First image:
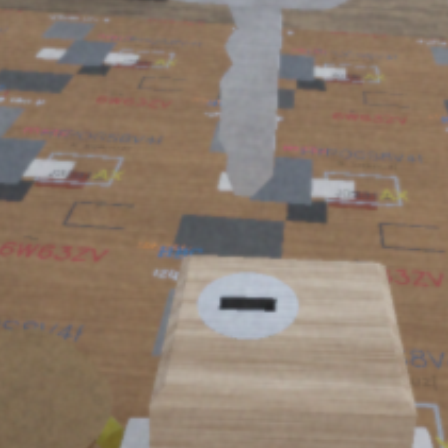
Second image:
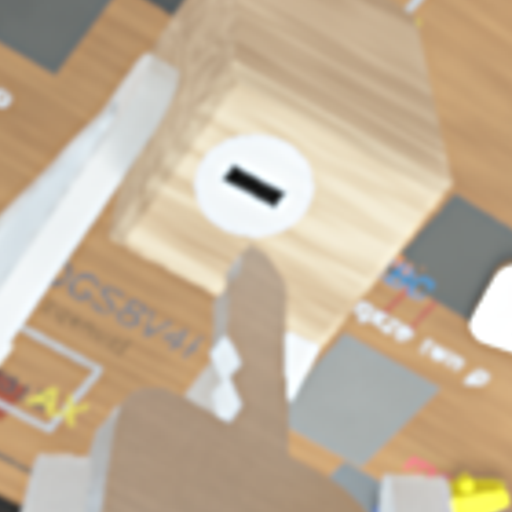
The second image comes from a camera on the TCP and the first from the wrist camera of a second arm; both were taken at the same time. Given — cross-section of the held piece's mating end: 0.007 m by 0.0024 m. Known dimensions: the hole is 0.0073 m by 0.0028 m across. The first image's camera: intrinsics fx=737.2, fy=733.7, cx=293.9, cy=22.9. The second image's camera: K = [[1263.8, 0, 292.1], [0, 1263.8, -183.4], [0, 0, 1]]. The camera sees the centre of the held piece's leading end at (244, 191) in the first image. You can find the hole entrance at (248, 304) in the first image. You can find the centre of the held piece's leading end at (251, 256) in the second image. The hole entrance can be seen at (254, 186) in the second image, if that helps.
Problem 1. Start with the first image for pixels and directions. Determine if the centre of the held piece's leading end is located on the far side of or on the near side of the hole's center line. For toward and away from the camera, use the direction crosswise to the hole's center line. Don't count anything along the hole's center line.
far side
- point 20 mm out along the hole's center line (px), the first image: (254, 164)
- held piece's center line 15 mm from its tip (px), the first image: (248, 79)
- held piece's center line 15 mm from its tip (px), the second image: (248, 365)
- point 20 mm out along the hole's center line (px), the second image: (250, 308)
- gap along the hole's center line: 15.2 mm
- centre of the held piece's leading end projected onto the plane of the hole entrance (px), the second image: (254, 168)
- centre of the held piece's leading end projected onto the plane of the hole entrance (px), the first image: (239, 294)
